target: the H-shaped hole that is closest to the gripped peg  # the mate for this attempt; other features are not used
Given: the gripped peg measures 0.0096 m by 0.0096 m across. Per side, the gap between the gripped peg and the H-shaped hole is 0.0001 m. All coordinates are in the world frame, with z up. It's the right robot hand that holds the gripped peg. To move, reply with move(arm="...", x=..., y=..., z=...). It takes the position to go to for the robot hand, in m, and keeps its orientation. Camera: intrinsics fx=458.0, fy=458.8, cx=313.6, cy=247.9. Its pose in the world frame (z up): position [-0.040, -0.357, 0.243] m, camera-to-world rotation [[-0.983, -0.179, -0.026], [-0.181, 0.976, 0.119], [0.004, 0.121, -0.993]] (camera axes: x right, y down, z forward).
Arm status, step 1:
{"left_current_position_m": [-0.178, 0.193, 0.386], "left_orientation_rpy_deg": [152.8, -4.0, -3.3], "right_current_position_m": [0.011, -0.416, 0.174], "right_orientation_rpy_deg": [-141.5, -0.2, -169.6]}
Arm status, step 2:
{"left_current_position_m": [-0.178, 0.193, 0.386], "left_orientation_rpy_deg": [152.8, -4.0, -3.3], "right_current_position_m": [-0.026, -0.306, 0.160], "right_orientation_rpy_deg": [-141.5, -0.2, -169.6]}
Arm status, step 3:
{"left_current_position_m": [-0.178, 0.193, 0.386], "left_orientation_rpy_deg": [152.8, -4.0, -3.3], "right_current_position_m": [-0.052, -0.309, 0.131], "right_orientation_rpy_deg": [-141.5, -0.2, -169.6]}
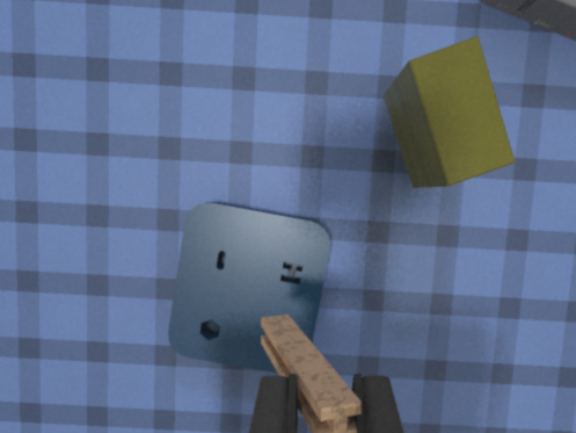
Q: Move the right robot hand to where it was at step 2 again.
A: move(arm="right", x=-0.026, y=-0.306, z=0.160)
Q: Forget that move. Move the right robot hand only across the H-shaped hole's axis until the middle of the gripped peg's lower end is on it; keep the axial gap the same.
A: move(arm="right", x=-0.054, y=-0.317, z=0.131)
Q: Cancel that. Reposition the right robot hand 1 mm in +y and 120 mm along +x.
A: move(arm="right", x=0.068, y=-0.308, z=0.131)
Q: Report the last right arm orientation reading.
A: [-141.5, -0.2, -169.6]
